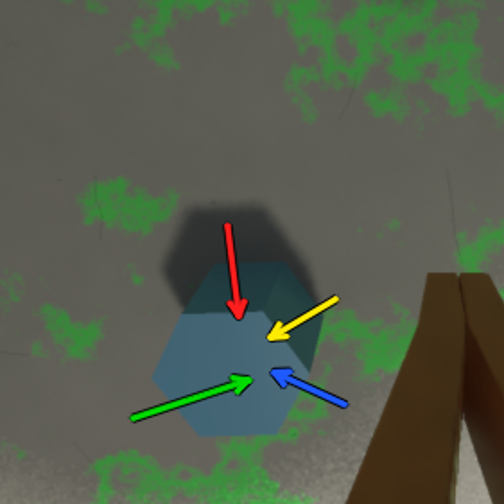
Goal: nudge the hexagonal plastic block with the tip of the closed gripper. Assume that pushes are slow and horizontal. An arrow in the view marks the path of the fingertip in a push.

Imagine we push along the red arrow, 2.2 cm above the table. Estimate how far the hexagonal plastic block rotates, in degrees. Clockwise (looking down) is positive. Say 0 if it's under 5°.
0
